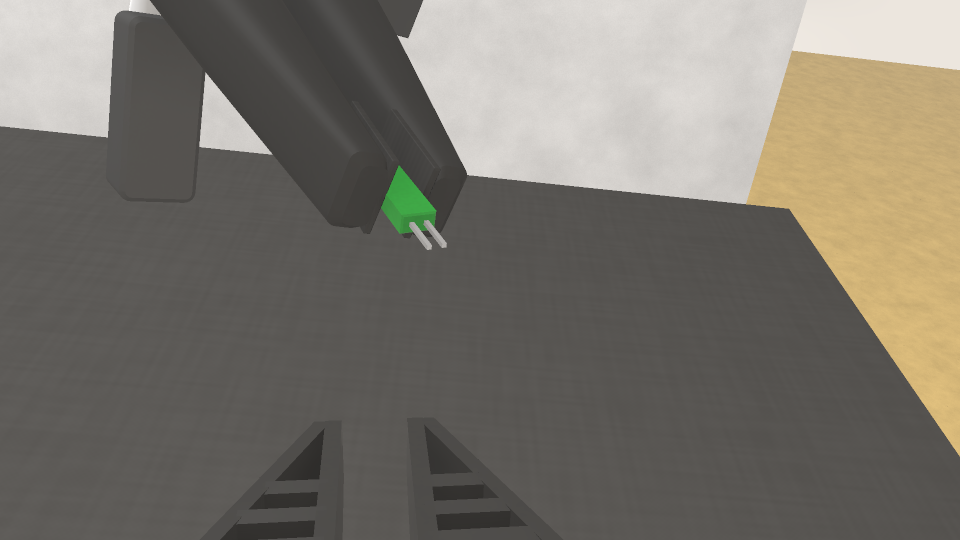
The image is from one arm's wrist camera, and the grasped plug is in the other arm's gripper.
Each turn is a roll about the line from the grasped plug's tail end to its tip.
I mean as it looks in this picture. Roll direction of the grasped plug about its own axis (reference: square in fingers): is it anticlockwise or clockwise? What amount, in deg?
anticlockwise, 15°
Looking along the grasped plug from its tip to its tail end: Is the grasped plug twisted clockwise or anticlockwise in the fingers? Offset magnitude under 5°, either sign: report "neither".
anticlockwise
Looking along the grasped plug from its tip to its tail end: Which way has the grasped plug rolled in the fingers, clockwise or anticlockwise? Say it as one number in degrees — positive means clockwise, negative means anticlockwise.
-15
